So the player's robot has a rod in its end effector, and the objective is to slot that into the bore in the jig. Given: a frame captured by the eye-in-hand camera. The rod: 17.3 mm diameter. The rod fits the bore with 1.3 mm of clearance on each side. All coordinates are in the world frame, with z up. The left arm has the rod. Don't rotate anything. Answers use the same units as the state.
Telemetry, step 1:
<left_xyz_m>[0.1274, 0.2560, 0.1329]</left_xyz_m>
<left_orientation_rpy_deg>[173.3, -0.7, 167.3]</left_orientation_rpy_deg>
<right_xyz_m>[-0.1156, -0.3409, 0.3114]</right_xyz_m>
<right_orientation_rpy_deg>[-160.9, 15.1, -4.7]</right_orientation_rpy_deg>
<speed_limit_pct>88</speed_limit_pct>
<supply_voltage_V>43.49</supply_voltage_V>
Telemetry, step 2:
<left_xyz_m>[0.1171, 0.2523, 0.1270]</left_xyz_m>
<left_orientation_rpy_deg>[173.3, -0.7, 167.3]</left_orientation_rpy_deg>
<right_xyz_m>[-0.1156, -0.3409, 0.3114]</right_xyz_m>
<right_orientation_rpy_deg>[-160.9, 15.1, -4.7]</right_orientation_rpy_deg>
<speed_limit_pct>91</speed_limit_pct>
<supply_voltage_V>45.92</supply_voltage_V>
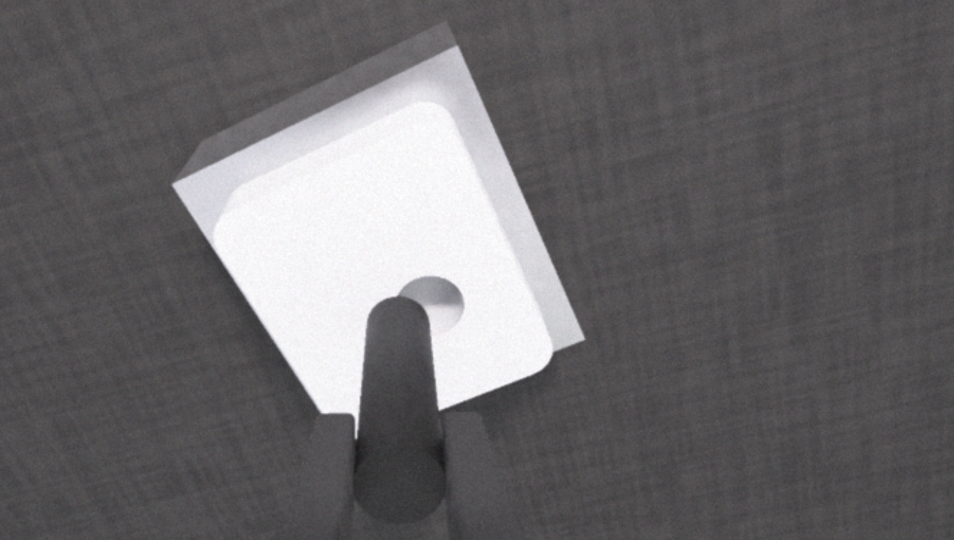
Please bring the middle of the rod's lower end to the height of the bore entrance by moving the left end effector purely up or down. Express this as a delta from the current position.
[0.0000, 0.0000, -0.0100]
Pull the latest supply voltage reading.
45.92 V
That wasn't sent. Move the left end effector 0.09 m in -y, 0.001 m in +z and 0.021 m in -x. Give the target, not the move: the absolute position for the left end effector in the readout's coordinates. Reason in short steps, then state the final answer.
Now at [0.1171, 0.2523, 0.1270]
Move by [-0.0210, -0.0900, 0.0010]
x: 0.1171 - 0.0210 = 0.0961
y: 0.2523 - 0.0900 = 0.1623
z: 0.1270 + 0.0010 = 0.1280
=> [0.0961, 0.1623, 0.1280]
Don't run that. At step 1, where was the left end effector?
[0.1274, 0.2560, 0.1329]
